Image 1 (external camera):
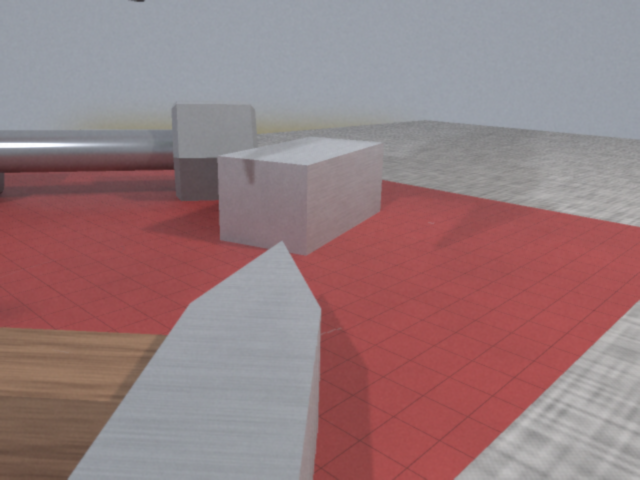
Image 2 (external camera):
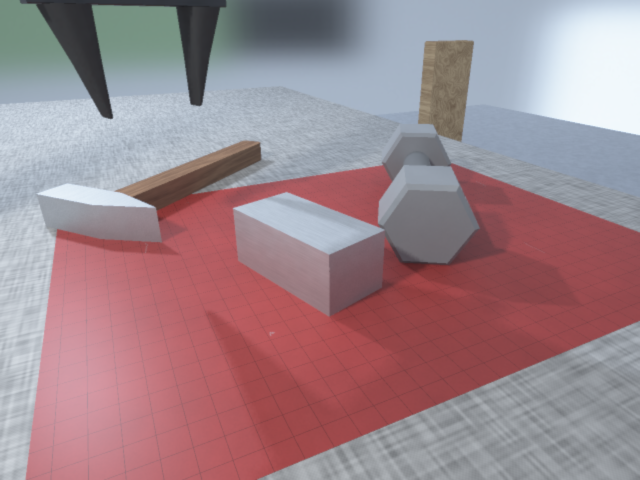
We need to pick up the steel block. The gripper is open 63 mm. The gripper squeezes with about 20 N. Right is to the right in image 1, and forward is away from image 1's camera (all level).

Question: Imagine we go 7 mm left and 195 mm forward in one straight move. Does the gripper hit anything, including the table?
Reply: No
